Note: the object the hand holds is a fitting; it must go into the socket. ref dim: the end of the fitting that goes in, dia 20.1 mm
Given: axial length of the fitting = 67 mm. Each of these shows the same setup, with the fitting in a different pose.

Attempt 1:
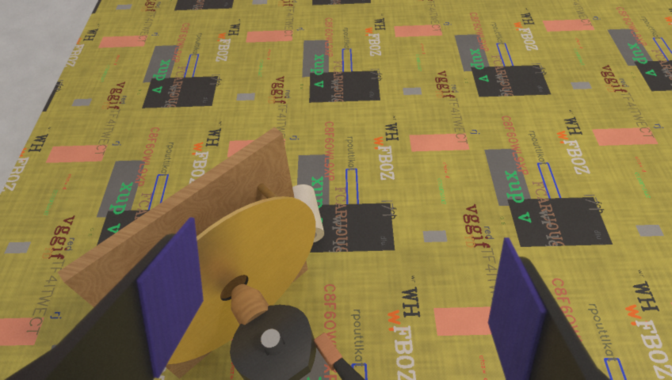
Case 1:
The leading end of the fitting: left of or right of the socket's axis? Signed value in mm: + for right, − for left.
1

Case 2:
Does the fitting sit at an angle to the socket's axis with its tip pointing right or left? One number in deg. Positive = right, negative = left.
8

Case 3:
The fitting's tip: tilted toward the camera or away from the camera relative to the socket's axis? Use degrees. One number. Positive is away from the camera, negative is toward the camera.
7
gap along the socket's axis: 1 mm

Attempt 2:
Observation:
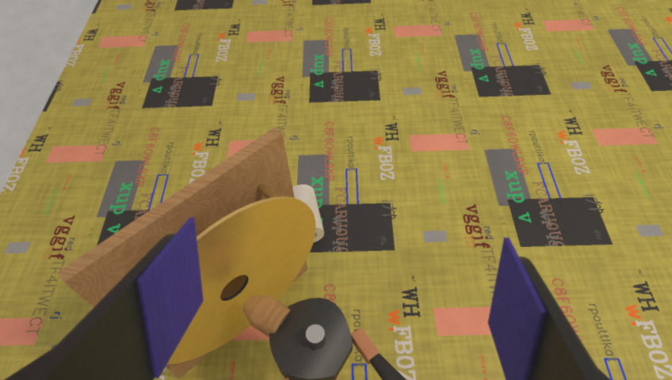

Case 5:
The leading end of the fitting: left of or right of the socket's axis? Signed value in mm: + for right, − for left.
0

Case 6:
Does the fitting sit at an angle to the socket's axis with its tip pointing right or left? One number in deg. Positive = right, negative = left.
-15
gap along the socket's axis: 14 mm

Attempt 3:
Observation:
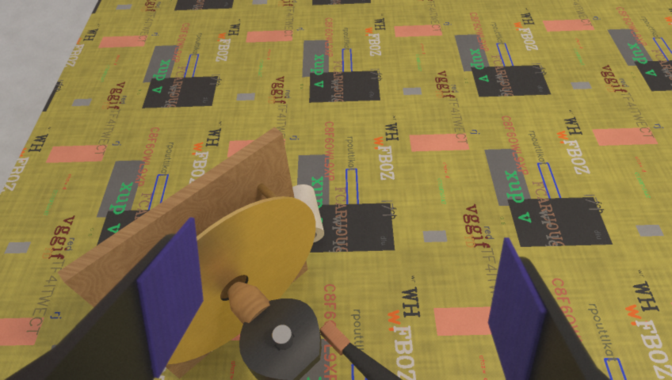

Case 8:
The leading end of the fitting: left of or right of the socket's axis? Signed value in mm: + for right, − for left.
0

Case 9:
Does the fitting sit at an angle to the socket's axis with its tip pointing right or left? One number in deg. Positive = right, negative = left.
0

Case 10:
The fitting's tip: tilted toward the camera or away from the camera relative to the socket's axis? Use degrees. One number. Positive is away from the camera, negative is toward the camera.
0
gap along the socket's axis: 0 mm

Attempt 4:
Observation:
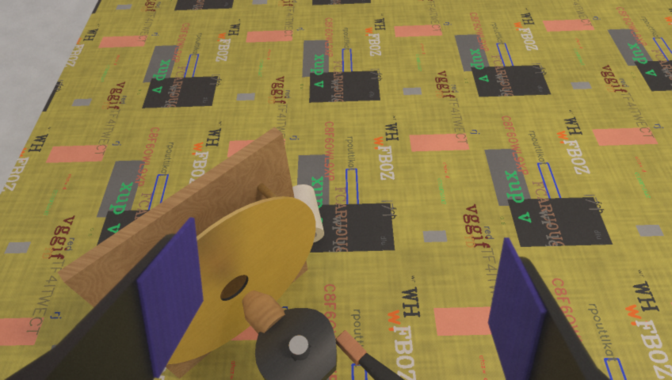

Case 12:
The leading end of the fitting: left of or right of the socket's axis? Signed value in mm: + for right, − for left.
3

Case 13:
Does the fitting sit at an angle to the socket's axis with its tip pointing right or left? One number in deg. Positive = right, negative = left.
0

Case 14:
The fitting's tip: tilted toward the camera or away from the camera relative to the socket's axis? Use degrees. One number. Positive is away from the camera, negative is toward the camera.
0
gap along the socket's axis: 10 mm

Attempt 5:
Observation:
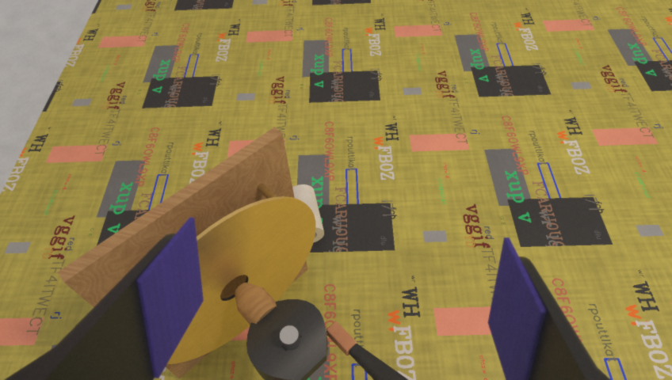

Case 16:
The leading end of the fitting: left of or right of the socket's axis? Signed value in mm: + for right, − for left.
3

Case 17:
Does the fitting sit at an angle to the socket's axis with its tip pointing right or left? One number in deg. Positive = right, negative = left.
0

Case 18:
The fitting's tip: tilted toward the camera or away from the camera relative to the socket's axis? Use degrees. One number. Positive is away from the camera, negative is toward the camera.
0
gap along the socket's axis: 2 mm

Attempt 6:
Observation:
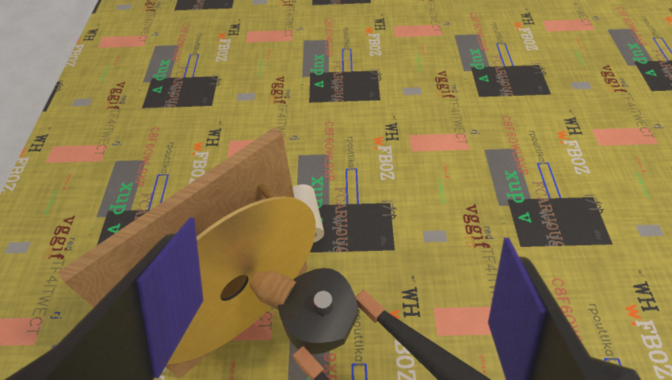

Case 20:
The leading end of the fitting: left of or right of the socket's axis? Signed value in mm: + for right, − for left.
12

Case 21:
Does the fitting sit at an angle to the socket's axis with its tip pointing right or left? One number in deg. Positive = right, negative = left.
-20
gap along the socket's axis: 4 mm

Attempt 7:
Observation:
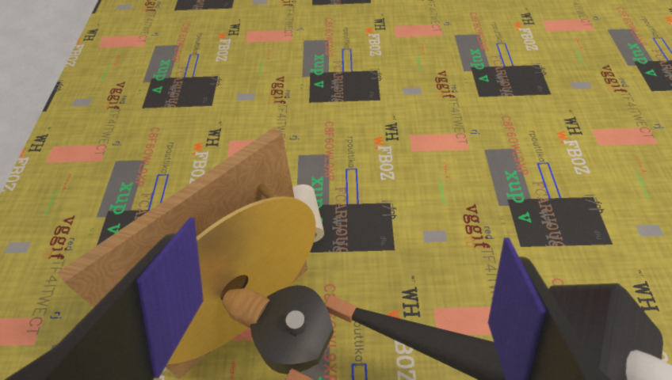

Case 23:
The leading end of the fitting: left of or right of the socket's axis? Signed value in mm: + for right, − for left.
-7

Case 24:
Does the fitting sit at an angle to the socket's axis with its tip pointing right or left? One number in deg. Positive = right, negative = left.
-20
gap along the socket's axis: 2 mm

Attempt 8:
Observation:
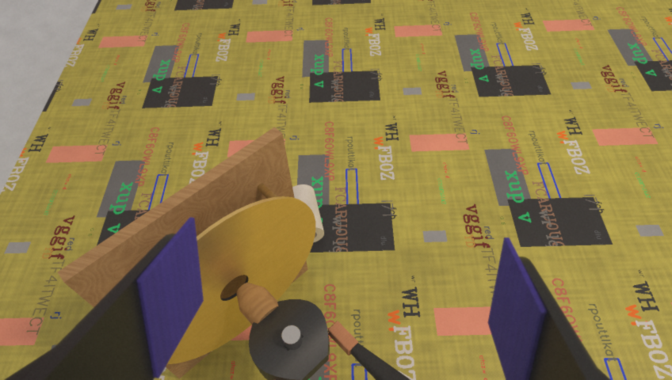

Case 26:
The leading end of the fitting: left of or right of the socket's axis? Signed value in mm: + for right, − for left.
3

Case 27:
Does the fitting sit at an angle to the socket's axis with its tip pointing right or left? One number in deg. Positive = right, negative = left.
0

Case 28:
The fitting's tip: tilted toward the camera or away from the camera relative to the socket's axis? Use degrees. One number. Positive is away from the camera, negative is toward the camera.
0
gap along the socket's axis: 3 mm
